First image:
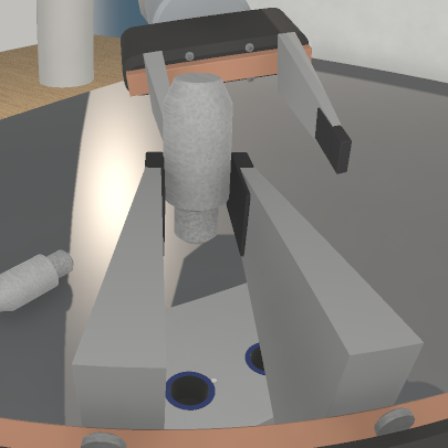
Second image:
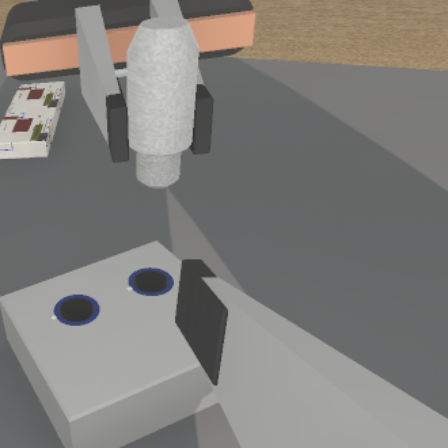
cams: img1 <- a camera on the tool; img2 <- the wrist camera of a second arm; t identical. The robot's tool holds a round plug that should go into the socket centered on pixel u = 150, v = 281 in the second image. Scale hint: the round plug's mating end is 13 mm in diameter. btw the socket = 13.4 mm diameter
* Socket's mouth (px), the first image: (189, 390)
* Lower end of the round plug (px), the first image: (195, 236)
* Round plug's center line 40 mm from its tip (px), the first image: (197, 107)
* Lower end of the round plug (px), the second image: (157, 180)
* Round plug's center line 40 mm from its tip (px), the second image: (162, 54)
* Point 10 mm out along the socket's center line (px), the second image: (150, 261)
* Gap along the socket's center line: 54 mm
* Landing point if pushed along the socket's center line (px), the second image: (157, 310)
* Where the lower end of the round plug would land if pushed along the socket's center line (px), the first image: (187, 355)
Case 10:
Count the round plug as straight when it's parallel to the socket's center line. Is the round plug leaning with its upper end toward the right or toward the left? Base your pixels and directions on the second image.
Its upper end is leaning toward the right.
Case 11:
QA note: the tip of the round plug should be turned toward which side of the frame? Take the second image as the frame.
Right
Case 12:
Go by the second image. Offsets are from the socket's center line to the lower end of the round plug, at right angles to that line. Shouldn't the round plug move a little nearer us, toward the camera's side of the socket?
No
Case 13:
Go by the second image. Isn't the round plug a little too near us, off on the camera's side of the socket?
Yes
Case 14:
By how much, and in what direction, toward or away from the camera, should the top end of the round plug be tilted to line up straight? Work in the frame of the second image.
1.6° away from the camera
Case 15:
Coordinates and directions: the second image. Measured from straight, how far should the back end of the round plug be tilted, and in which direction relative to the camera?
1.6°, away from the camera
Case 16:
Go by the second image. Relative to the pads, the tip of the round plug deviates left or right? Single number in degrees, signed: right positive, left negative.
-1.6
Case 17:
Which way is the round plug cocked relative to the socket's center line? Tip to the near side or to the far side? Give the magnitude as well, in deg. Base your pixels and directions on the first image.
Near side, 1.6°
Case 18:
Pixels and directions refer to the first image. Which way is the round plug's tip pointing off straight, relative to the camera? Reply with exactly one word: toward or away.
toward
